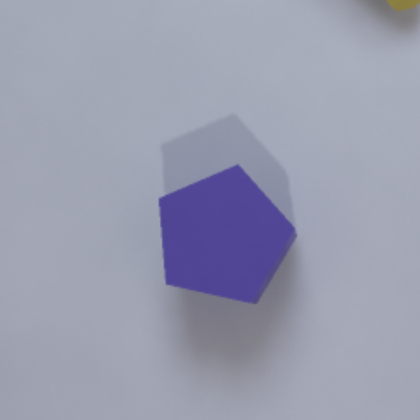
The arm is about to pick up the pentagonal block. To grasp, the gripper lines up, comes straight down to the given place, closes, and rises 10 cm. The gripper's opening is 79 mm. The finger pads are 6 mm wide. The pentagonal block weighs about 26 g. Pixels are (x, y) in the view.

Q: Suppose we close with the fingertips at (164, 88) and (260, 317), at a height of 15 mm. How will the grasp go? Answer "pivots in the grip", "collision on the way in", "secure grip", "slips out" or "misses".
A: secure grip
